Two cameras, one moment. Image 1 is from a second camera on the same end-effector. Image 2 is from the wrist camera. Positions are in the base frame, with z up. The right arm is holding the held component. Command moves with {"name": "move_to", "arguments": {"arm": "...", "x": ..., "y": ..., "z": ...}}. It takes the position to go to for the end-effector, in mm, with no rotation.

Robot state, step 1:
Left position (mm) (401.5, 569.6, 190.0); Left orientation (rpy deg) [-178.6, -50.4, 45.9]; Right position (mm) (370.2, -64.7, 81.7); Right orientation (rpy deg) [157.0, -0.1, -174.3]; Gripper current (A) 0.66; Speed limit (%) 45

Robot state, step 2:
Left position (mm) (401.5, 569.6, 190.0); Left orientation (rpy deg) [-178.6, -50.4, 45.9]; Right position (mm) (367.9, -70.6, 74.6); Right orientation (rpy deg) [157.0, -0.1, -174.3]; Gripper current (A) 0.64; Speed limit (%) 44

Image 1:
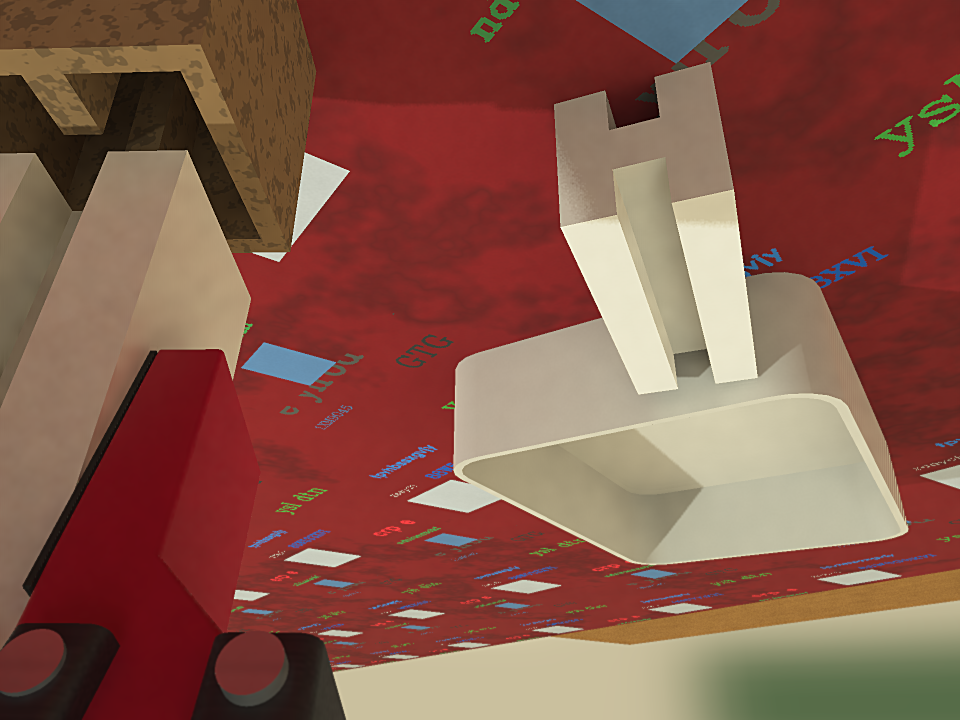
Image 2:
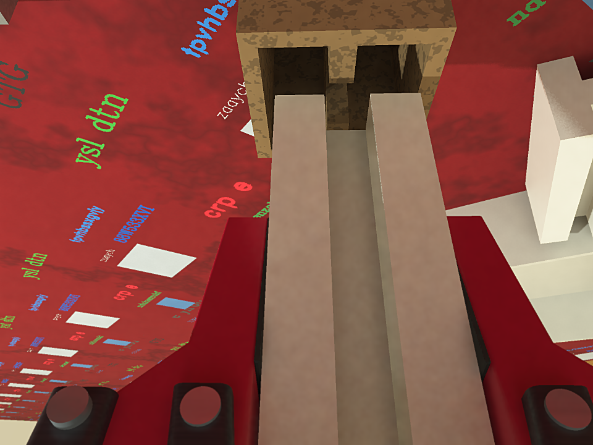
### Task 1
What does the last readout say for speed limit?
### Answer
44%

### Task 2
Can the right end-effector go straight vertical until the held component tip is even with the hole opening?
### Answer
{"name": "move_to", "arguments": {"arm": "right", "x": 367.9, "y": -70.6, "z": 67.8}}

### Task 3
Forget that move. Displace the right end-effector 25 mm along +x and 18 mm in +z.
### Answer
{"name": "move_to", "arguments": {"arm": "right", "x": 392.9, "y": -70.6, "z": 92.6}}
